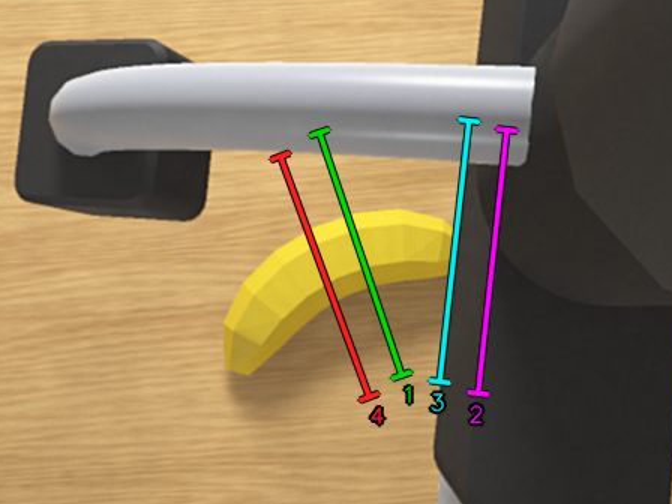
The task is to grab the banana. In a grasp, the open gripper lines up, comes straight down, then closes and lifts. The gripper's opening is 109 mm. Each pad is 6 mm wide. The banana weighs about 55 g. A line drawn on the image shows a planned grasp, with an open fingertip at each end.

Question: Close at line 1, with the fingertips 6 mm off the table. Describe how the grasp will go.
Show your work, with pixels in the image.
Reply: Open fingertips: (319, 132) and (401, 375)
Way in: clear.
The fingers overlap it by 21 mm from their tips.
Width at the pads: 31 mm
Once gripped, the pads press on it about 5° from head-on.
Weight: about 55 g
Center of mass: (335, 273), 16 mm horizontally from the middle of where it's gripped
The pads can hold that.
Answer: It's held firmly, and lifts cleanly.
